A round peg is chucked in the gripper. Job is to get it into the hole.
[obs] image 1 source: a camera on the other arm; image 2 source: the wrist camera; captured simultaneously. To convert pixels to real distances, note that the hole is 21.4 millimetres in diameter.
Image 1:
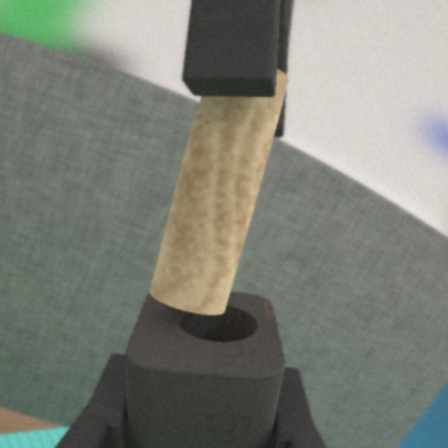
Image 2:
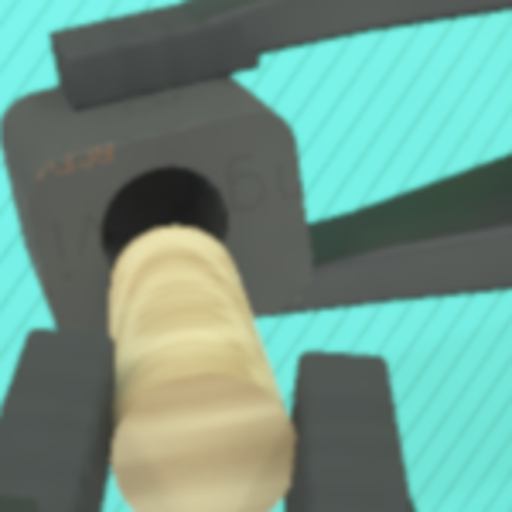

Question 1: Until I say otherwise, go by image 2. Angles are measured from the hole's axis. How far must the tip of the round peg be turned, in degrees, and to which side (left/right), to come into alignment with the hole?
12.3 degrees, left

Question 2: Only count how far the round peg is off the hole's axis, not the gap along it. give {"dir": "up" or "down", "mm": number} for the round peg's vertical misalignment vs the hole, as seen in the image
{"dir": "down", "mm": 8.4}

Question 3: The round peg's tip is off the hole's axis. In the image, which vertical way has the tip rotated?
Down
